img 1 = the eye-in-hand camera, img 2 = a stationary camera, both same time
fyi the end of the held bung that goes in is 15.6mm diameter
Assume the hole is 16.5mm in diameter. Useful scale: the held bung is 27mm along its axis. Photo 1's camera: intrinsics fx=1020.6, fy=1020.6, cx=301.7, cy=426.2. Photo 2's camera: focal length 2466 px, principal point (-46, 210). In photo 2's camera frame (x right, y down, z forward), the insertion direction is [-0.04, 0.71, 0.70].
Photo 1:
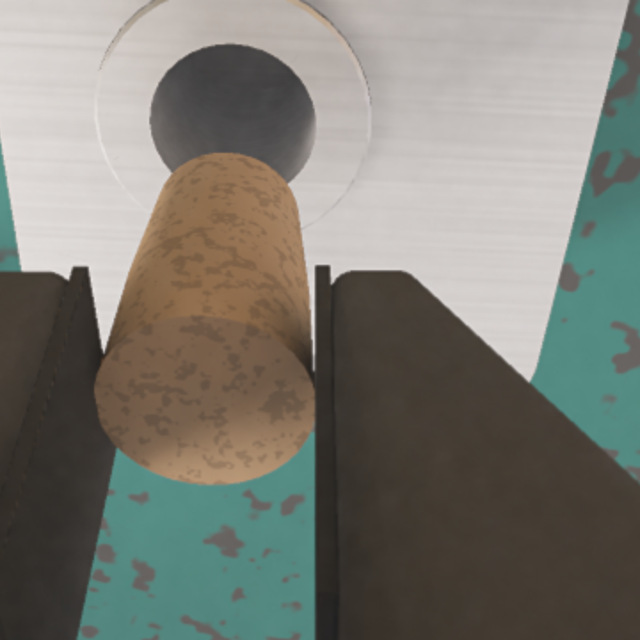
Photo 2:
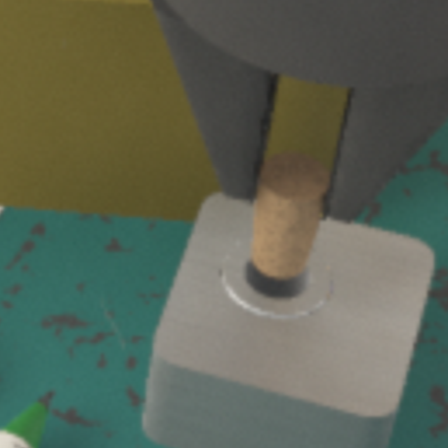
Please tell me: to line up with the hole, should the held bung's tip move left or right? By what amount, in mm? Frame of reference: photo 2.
Right, 0.3 mm
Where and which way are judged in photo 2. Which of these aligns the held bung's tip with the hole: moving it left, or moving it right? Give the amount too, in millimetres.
Right, 0.3 mm
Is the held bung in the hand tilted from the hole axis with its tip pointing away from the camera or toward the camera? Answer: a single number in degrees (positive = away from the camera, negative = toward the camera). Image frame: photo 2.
0.0
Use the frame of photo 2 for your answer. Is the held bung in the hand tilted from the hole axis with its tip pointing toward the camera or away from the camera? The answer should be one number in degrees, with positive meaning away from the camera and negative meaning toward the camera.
0.0
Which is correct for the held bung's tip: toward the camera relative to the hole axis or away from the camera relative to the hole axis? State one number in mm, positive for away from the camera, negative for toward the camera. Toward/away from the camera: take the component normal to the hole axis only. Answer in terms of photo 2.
-4.4
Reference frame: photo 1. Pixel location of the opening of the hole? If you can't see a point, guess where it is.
(233, 126)
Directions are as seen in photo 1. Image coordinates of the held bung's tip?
(227, 218)
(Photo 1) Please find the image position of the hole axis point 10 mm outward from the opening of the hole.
(226, 175)
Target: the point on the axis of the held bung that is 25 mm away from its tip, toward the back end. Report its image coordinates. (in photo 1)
(207, 387)
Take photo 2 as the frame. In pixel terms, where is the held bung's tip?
(279, 257)
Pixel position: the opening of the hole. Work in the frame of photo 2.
(277, 274)
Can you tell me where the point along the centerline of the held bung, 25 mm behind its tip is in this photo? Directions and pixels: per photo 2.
(293, 183)
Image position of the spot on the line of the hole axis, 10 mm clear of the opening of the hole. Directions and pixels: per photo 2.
(282, 246)
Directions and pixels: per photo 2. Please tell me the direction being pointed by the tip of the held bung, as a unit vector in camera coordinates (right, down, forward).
[-0.04, 0.71, 0.70]
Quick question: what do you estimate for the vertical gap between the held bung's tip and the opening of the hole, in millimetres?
10.2 mm
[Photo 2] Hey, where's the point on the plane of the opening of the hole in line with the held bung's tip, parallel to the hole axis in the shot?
(273, 287)
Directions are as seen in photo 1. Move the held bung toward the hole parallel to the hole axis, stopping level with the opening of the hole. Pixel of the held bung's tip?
(233, 166)
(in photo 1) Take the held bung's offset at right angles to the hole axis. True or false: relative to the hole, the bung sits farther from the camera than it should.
True
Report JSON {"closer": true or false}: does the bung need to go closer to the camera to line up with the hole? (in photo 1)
{"closer": true}
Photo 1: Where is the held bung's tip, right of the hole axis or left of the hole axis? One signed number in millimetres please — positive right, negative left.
0.6
